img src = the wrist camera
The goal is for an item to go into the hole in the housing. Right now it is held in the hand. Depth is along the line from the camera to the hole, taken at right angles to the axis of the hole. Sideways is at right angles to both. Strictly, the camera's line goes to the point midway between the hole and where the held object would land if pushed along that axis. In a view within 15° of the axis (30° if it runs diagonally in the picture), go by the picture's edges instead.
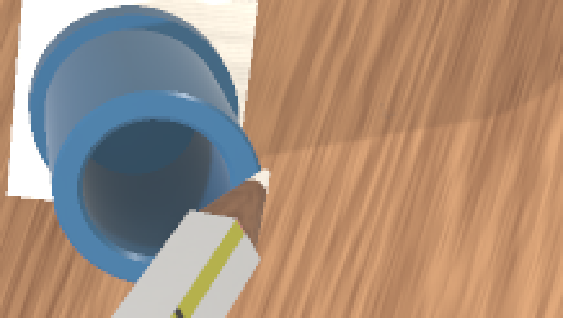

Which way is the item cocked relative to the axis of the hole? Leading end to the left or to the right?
Right
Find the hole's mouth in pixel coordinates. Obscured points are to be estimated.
(156, 190)
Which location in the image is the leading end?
(265, 173)
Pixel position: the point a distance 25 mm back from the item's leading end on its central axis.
(191, 283)
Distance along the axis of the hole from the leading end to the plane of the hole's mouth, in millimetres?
4 mm
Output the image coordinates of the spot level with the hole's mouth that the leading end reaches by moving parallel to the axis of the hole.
(259, 162)
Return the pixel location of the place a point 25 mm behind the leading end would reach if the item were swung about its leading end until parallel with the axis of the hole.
(312, 258)
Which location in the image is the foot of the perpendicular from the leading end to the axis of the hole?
(160, 201)
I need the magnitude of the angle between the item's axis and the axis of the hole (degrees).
26 degrees
